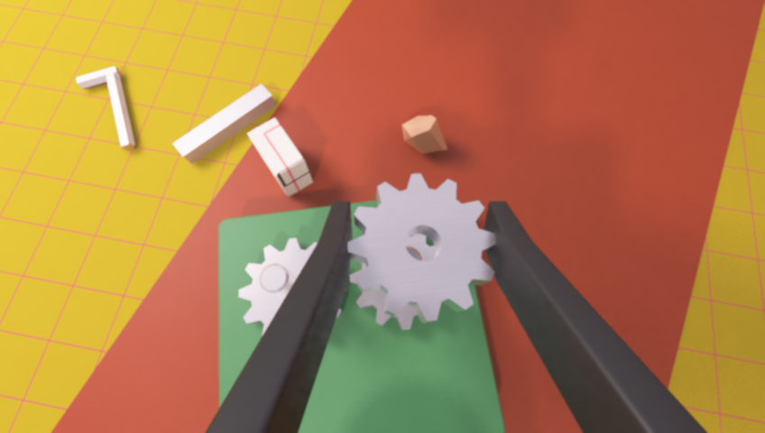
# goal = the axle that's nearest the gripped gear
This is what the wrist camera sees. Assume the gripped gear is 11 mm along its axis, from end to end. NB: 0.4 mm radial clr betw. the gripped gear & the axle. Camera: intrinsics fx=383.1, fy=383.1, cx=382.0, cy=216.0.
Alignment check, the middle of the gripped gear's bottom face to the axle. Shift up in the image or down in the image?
Down
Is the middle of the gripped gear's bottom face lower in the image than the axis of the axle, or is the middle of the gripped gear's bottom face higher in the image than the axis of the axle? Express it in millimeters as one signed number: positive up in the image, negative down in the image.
0.8
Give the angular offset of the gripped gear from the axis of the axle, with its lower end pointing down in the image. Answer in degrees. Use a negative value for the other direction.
0.0
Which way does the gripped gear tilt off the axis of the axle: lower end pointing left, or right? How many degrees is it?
2.2 degrees left
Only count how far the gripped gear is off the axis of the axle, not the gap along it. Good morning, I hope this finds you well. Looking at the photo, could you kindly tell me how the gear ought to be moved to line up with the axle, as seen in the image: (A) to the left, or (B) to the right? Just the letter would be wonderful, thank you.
A
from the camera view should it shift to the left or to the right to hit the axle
to the left
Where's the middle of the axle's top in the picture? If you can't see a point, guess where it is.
(408, 259)
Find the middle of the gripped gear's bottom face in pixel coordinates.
(418, 250)
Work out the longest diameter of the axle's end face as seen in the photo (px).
24
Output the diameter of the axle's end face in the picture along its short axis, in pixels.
23
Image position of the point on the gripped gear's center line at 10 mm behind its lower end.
(422, 243)
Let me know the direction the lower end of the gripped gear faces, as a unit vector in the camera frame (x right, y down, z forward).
[-0.06, 0.31, 0.95]
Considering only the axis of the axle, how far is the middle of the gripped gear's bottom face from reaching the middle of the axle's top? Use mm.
Unclear from nearly end-on: probably 3 to 19 mm. A side view would settle it.
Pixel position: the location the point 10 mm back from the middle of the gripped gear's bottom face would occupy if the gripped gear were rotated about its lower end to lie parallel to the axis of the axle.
(421, 243)
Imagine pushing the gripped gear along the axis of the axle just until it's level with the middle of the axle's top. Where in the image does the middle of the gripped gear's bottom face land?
(414, 257)
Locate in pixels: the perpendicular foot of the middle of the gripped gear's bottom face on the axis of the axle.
(411, 252)
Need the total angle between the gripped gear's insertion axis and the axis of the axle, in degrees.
2.2
